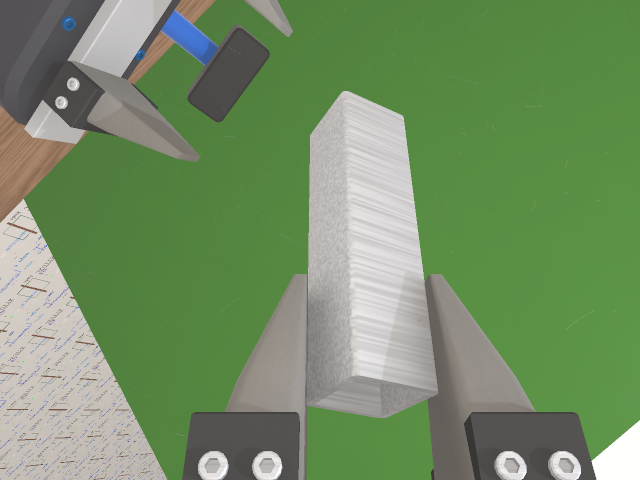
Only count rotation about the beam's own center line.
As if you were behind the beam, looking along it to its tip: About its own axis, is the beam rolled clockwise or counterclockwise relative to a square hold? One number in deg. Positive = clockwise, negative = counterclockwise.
29

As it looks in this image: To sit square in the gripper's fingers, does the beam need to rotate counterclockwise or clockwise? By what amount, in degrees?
counterclockwise, 29 degrees

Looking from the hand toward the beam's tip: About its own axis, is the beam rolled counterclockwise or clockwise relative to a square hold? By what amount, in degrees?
clockwise, 29 degrees
